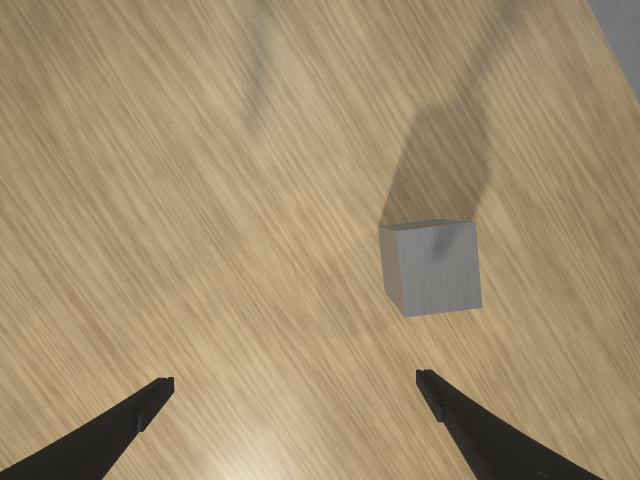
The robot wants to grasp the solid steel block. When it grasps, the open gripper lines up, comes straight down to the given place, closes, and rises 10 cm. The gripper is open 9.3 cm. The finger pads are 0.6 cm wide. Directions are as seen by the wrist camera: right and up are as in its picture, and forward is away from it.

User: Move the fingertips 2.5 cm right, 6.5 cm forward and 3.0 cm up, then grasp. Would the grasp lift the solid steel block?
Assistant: No
